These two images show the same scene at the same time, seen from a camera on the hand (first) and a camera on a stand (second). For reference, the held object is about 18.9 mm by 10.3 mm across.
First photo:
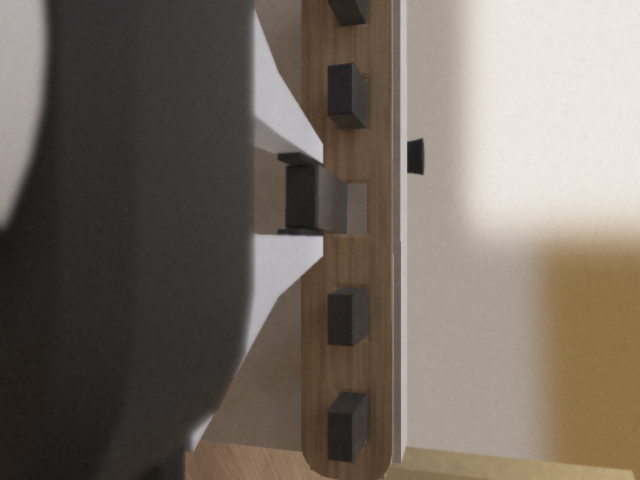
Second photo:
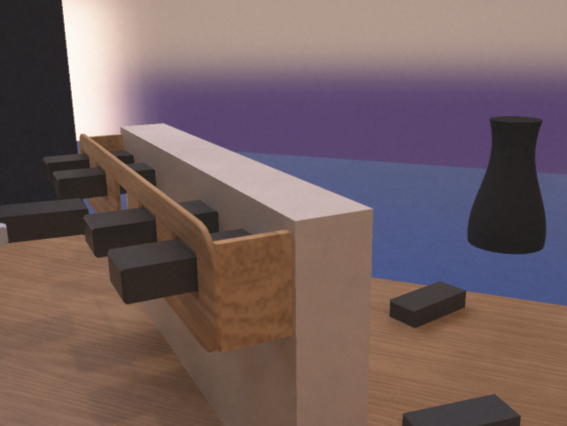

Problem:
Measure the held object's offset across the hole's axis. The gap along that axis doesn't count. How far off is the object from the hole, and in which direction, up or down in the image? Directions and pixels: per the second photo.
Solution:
4.0 mm down
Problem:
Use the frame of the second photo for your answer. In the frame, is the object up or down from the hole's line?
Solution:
It's down from the line in the frame.
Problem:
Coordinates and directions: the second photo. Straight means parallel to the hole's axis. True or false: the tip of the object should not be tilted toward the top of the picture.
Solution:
False
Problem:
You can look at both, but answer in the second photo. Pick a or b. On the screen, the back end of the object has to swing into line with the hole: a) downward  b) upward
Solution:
a
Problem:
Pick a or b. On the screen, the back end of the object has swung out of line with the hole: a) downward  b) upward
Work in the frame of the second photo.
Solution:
b
